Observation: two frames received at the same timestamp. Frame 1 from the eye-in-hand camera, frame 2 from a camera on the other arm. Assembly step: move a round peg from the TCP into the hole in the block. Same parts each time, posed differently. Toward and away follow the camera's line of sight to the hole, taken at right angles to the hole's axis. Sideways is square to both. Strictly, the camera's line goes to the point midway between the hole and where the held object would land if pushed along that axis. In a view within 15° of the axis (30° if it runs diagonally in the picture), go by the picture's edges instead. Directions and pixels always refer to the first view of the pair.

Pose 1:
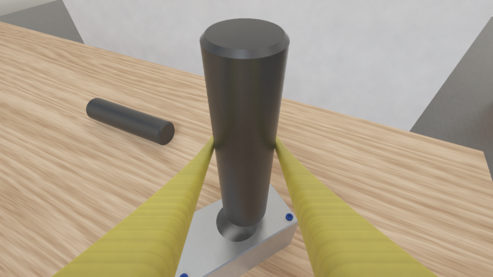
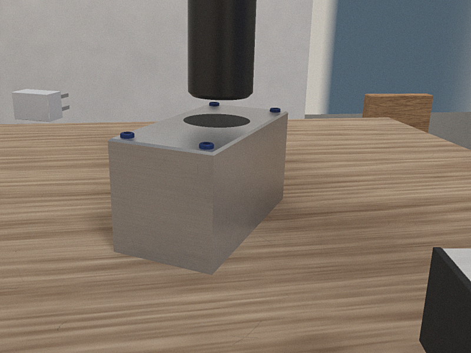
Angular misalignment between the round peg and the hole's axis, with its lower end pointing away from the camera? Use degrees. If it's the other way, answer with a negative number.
0

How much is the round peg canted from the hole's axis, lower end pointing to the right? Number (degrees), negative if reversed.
0

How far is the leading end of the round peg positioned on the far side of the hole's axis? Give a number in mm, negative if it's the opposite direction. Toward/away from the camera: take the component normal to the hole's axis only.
5

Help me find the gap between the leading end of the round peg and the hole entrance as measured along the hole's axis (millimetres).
11 mm

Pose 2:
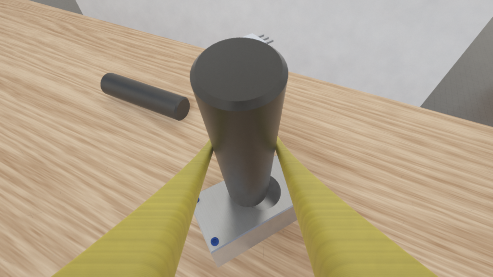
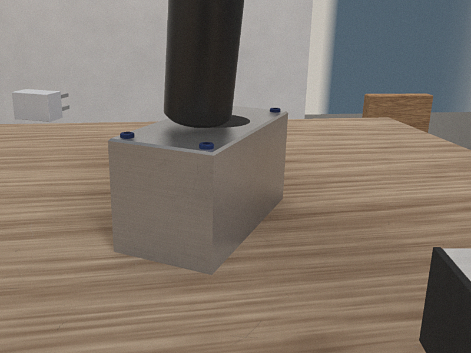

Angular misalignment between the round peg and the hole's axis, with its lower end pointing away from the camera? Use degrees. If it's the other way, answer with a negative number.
10

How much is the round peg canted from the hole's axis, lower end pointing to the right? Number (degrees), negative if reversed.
1

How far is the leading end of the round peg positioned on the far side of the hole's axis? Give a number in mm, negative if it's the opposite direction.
0

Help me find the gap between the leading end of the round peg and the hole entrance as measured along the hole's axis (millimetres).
3 mm

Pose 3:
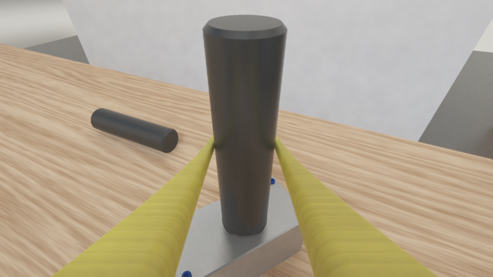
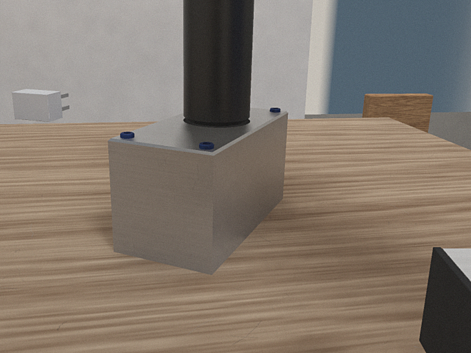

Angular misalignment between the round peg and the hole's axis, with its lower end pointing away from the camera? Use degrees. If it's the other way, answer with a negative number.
0

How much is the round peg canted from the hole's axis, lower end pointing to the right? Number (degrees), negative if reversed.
0

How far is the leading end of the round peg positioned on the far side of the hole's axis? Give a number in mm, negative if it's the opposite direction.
0

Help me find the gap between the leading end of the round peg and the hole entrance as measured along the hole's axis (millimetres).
0 mm

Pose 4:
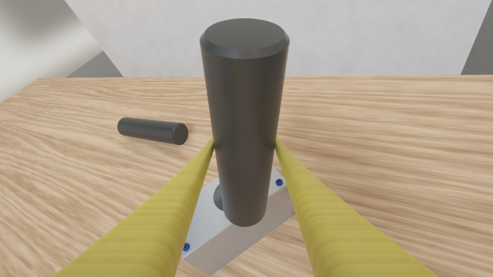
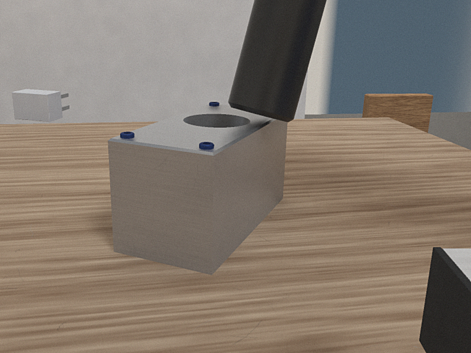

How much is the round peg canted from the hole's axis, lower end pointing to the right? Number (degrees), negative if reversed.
-15

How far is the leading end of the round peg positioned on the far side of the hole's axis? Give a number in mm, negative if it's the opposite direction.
-20

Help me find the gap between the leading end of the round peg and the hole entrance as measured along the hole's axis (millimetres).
4 mm
